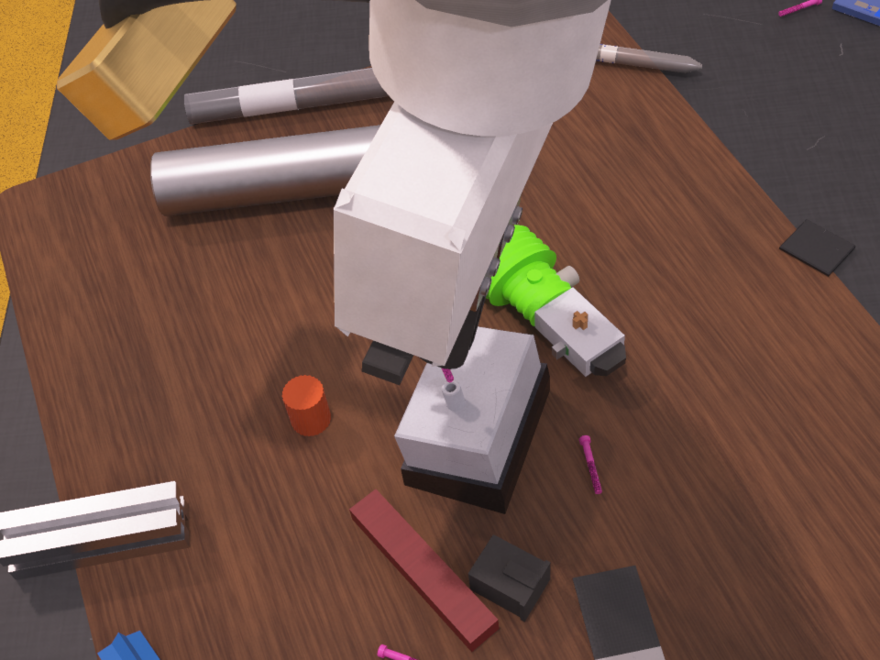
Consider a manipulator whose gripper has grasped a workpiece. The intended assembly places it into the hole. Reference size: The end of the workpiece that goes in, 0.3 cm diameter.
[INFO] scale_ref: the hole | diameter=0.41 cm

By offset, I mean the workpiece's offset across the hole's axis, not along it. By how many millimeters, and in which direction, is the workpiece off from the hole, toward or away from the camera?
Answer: 3.0 mm toward the camera
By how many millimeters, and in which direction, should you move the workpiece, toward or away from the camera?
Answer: 3.0 mm away from the camera
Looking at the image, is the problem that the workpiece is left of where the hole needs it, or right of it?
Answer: It's right of it.
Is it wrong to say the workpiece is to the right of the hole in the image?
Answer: No
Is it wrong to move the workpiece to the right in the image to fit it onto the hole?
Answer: Yes
